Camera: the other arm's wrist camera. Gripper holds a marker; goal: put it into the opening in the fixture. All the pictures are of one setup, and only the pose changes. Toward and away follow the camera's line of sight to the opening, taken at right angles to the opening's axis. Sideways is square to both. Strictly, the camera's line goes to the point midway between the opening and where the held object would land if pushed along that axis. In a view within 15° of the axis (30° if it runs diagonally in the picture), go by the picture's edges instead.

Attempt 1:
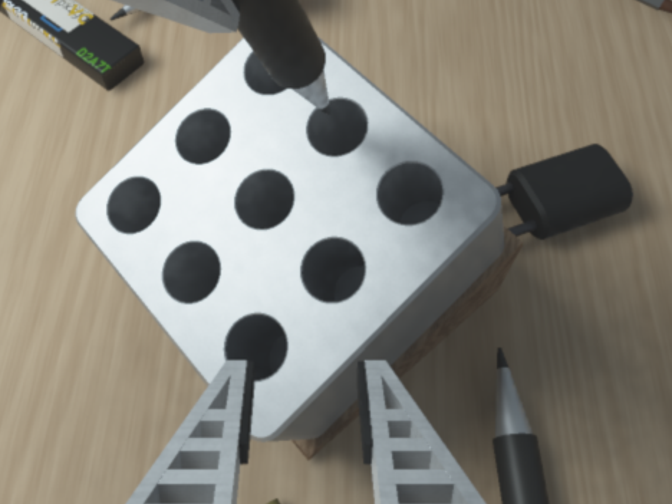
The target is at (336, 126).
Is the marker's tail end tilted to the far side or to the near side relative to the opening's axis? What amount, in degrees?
0°

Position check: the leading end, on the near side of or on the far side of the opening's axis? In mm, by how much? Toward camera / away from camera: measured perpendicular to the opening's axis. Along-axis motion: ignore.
0.0 mm

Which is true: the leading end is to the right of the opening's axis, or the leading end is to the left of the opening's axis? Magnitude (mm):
0.0 mm
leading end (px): (328, 112)

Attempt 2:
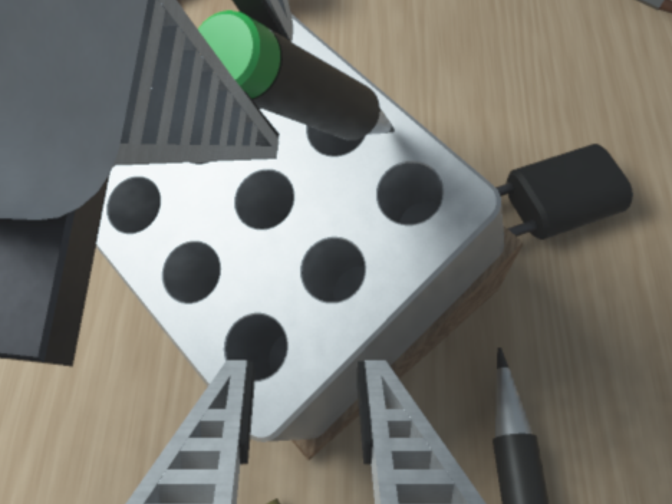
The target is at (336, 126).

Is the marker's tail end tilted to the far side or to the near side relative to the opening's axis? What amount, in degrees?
near side, 7°

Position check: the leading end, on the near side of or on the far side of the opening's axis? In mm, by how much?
near side, 9.9 mm

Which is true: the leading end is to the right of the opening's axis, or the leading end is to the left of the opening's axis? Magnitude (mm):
right, 14.6 mm
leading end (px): (392, 130)

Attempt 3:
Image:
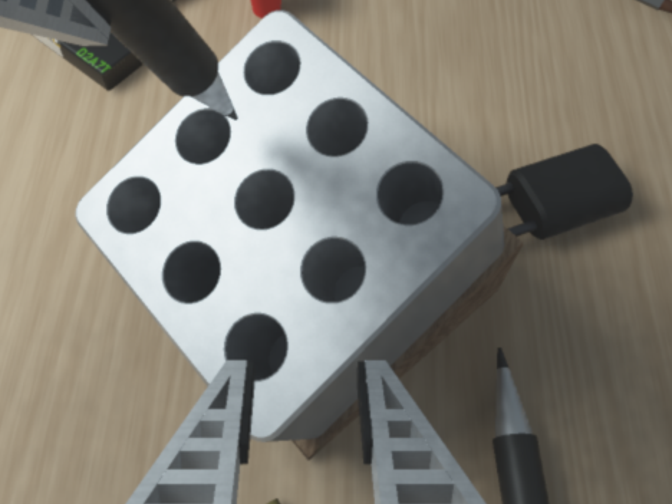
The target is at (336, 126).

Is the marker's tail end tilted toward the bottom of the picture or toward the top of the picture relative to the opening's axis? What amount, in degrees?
0°

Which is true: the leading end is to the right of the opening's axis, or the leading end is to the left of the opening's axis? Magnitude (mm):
left, 28.9 mm
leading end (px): (236, 118)

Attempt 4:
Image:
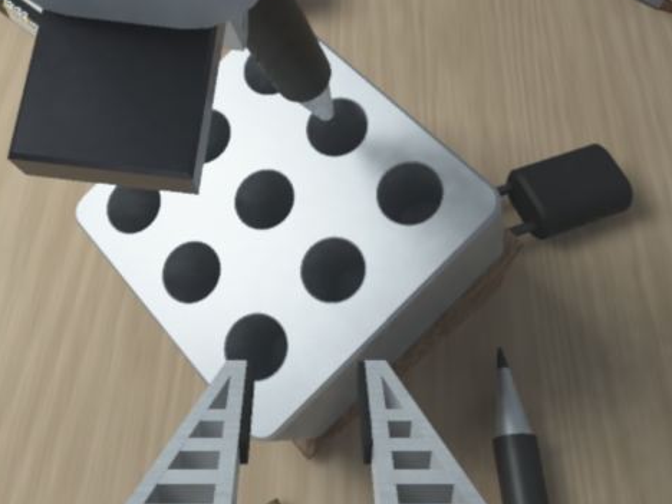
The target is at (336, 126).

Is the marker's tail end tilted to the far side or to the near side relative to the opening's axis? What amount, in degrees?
0°

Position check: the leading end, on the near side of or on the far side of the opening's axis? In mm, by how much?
near side, 3.0 mm
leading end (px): (332, 123)

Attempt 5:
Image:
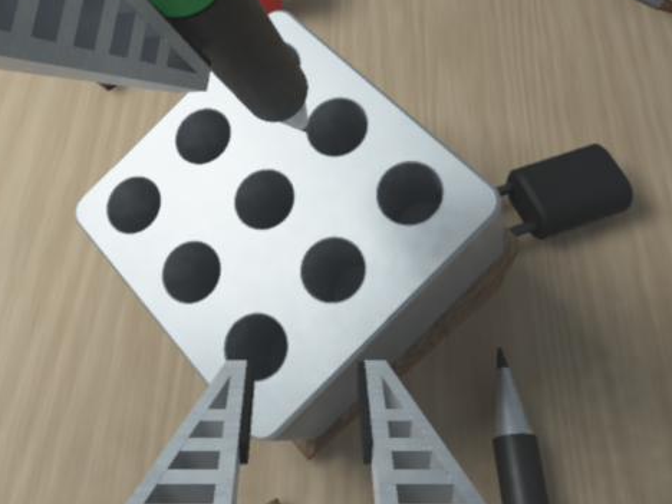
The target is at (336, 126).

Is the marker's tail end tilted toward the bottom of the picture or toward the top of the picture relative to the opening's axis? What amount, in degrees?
down, 6°

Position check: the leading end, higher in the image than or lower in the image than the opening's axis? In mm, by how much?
lower, 12.3 mm

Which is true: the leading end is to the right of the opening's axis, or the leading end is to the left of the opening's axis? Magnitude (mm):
left, 1.8 mm
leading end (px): (306, 130)

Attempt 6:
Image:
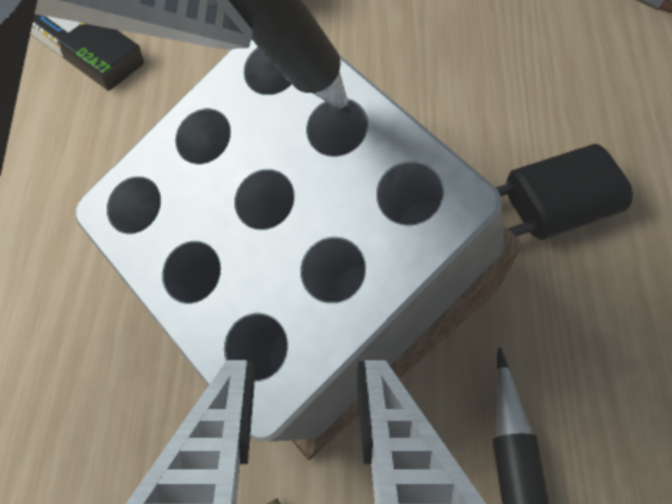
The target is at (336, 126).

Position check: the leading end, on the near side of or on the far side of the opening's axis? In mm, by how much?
far side, 2.4 mm

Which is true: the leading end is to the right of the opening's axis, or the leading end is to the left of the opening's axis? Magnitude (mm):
right, 5.5 mm
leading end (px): (348, 111)

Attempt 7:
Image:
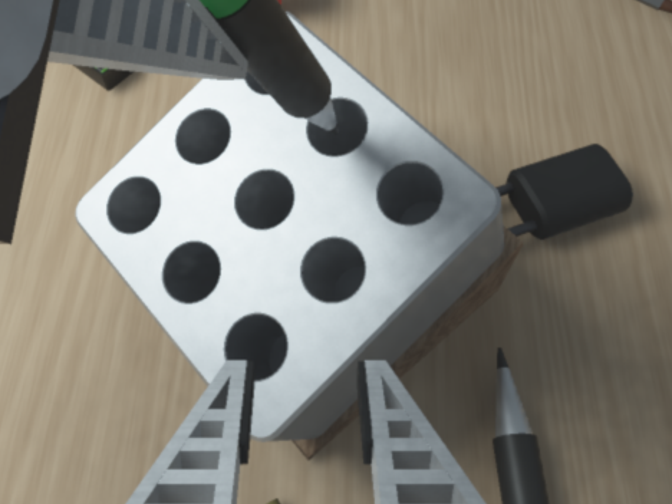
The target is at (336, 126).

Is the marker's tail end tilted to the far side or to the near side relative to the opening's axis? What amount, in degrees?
near side, 1°

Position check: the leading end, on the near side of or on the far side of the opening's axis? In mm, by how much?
near side, 1.5 mm

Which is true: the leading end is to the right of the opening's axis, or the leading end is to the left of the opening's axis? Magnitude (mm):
left, 1.0 mm
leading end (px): (336, 131)

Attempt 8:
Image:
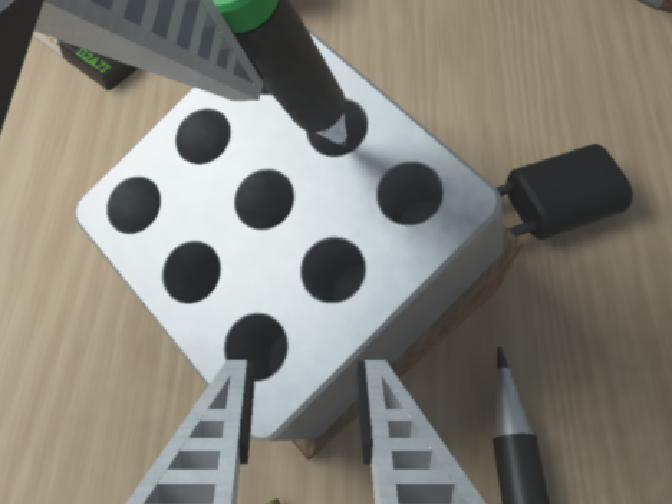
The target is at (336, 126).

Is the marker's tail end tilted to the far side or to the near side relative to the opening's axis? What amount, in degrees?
near side, 2°

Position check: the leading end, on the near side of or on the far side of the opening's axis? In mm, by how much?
near side, 7.5 mm
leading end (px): (345, 144)
